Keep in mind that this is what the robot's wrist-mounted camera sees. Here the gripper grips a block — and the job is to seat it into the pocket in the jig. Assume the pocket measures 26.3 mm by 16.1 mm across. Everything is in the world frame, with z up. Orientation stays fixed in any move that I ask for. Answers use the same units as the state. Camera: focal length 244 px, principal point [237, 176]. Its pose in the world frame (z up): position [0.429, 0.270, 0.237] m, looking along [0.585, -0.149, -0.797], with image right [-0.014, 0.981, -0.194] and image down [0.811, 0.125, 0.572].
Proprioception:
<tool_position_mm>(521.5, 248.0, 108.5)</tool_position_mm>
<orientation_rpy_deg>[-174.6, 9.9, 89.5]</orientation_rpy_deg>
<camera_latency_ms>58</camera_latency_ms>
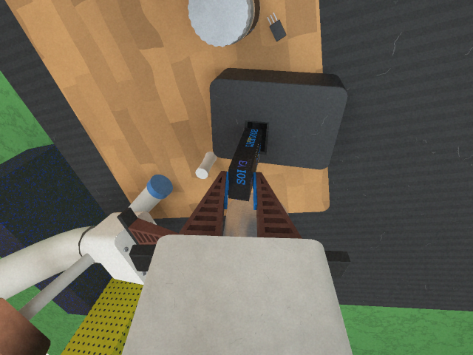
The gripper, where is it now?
(521.5, 248.0, 108.5)
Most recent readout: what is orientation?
[-174.6, 9.9, 89.5]
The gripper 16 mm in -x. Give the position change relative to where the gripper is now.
(-16.0, 0.0, 0.0)
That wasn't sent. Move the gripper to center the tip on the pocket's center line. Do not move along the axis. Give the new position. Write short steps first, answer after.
Now at (521.5, 248.0, 108.5)
Move by (0.6, 1.5, 0.0)
x: 521.5 + 0.6 = 522.1
y: 248.0 + 1.5 = 249.5
z: 108.5 + 0.0 = 108.5
=> (522.1, 249.5, 108.5)
